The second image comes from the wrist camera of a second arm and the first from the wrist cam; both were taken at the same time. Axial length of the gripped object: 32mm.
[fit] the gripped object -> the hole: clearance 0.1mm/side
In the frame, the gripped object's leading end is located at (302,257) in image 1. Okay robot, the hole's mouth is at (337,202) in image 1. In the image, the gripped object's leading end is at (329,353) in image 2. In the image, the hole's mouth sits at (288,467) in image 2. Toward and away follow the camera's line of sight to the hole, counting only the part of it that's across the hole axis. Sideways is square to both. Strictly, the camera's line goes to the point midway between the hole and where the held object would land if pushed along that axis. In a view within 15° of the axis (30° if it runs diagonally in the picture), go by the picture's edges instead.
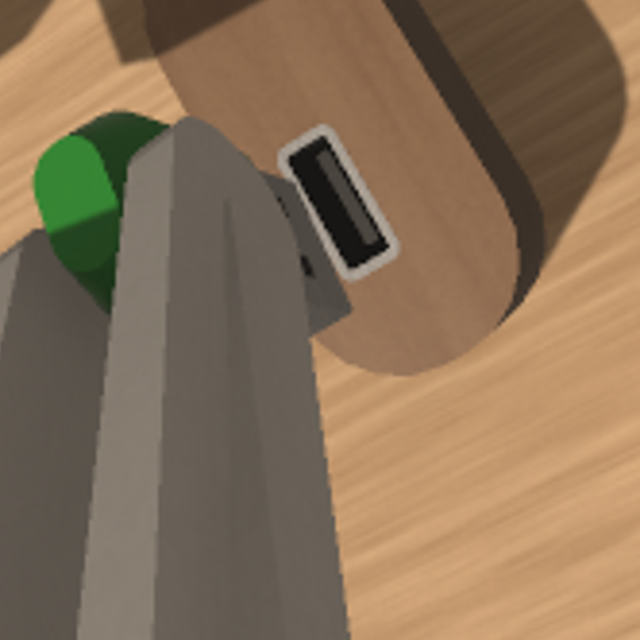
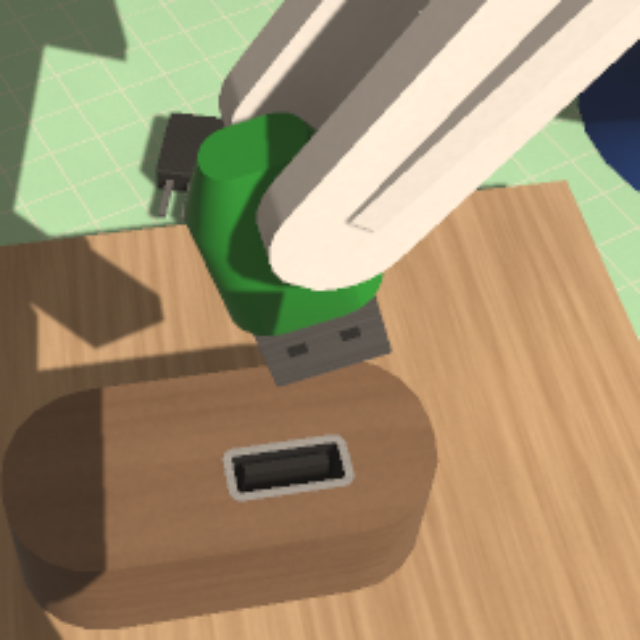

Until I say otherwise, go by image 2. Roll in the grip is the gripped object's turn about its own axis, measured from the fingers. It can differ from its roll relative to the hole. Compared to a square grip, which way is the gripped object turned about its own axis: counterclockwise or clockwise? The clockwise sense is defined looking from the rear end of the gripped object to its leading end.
Clockwise

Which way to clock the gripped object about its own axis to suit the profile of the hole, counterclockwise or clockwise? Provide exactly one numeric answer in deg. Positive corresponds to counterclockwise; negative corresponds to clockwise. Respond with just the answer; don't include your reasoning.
-1

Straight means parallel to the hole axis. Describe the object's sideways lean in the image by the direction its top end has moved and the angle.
Left, 15°

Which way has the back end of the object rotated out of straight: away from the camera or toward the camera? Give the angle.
Toward the camera, 6°

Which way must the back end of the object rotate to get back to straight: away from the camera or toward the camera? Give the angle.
Away from the camera, 6°

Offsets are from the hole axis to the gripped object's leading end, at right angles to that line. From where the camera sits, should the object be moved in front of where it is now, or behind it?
in front

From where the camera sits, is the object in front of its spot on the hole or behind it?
behind

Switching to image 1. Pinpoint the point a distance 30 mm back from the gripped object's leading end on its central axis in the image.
(96,207)

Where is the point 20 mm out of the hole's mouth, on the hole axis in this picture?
(267,227)

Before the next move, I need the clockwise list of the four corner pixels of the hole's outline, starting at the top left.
(285,158), (324,133), (391,248), (349,272)

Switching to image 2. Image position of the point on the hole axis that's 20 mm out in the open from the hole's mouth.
(298,365)

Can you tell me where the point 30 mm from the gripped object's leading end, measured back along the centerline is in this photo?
(259,164)

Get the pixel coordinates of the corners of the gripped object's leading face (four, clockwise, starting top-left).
(268,352), (381,317), (392,354), (277,389)

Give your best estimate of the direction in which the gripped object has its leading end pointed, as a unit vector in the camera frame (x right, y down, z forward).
[0.24, 0.54, 0.81]

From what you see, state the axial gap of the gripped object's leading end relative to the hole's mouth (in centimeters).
1.96 cm

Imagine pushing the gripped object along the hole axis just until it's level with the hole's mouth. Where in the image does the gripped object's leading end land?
(316,453)

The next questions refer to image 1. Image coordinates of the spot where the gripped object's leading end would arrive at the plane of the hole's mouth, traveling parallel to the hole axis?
(366,228)

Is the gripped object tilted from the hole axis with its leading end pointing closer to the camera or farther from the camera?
Closer

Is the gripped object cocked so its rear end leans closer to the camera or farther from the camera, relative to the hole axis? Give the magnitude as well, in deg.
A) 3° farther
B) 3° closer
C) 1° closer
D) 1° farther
A

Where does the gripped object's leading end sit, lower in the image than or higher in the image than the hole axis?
Lower

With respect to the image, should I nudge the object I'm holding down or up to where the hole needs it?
up
